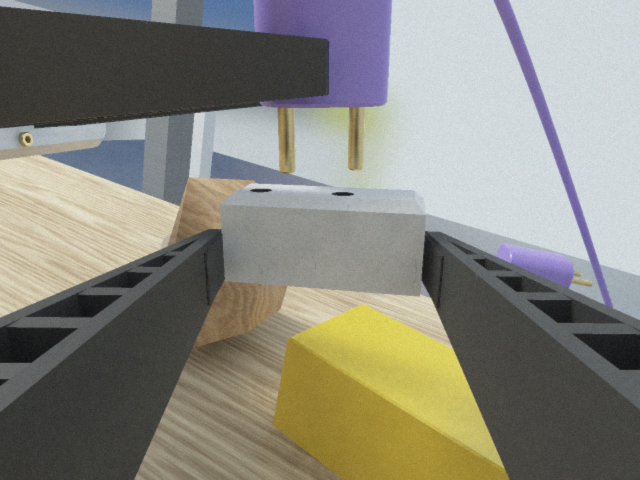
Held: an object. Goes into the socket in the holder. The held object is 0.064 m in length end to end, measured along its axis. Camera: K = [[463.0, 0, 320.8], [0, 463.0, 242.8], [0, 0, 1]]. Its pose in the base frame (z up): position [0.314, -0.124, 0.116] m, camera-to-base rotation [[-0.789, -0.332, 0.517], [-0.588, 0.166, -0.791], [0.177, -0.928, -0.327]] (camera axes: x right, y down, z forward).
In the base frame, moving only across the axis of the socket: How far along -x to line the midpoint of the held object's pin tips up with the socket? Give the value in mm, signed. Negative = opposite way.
9
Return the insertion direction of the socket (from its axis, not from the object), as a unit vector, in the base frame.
[-0.16, -0.06, -0.99]
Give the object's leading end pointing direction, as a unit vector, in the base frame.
[-0.14, -0.12, -0.98]
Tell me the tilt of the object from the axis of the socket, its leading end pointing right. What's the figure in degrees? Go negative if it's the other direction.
1
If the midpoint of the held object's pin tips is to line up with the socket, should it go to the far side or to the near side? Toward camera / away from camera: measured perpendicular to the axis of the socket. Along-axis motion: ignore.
near side
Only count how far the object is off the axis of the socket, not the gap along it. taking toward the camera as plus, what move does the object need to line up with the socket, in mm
+22 mm
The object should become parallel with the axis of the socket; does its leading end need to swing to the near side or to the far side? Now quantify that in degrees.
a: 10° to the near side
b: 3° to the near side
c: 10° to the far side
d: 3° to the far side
b
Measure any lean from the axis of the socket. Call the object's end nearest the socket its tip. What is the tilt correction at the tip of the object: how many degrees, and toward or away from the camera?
3° toward the camera
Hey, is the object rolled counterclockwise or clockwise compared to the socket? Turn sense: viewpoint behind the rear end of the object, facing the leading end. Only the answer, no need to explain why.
counterclockwise
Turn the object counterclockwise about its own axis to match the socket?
no
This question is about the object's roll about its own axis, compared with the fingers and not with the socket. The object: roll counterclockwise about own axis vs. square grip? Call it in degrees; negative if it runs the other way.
23
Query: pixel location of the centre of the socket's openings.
(301, 192)
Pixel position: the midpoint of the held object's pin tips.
(322, 170)
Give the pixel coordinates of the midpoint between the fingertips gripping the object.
(338, 72)
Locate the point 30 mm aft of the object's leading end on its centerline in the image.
(322, 51)
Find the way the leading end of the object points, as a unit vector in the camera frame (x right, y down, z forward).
[0.00, 0.94, 0.34]
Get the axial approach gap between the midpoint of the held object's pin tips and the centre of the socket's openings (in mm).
2 mm
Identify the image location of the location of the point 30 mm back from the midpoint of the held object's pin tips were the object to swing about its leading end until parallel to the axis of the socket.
(323, 52)
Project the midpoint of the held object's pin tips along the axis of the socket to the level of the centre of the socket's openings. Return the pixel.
(322, 177)
